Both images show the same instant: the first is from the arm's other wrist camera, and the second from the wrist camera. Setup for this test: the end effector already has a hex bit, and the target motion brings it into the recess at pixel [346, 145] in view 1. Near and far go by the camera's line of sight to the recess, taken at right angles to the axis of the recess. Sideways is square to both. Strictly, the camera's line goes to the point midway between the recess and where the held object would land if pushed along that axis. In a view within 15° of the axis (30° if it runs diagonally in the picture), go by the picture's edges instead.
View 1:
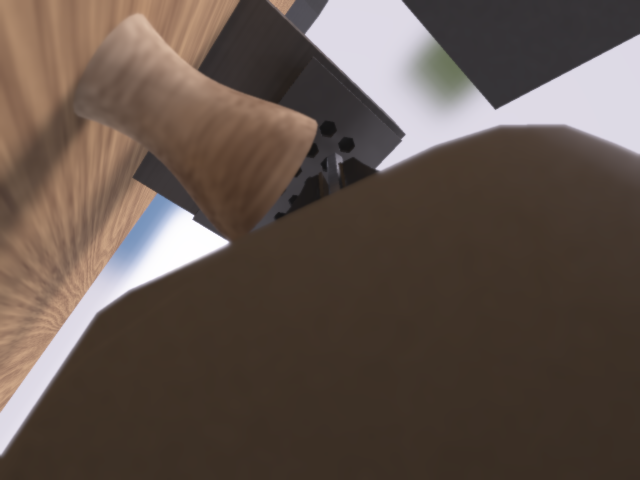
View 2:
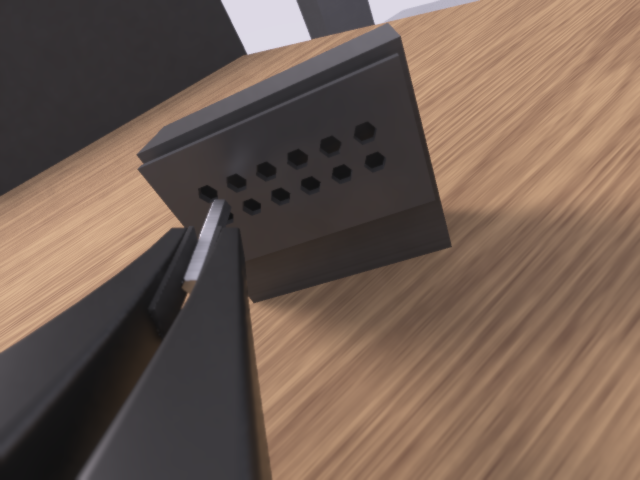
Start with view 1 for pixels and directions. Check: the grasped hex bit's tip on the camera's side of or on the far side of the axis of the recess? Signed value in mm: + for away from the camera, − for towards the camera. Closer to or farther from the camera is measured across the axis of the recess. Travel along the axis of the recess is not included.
1.3
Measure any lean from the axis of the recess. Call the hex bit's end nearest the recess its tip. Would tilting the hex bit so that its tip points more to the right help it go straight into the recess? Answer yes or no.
no
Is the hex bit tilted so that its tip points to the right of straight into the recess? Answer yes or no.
yes
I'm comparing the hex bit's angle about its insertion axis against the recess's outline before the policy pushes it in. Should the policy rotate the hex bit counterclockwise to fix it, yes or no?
Yes.
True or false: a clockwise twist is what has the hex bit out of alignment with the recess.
True
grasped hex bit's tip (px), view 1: (334, 160)
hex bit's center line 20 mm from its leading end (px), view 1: (337, 185)
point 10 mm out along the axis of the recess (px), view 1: (350, 154)
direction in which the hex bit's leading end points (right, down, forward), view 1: [-0.01, -0.56, 0.83]
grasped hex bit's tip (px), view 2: (221, 206)
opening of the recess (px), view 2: (208, 194)
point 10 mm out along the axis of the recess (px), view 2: (198, 213)
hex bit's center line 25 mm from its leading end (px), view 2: (199, 269)
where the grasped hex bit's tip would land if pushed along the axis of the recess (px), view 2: (227, 193)
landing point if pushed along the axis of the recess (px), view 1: (332, 153)
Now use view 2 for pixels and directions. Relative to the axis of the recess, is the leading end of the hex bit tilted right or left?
left
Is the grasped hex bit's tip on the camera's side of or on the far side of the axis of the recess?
camera's side
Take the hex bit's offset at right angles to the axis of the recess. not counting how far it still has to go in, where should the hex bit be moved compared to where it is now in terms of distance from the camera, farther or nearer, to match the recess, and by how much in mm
farther, 3.2 mm
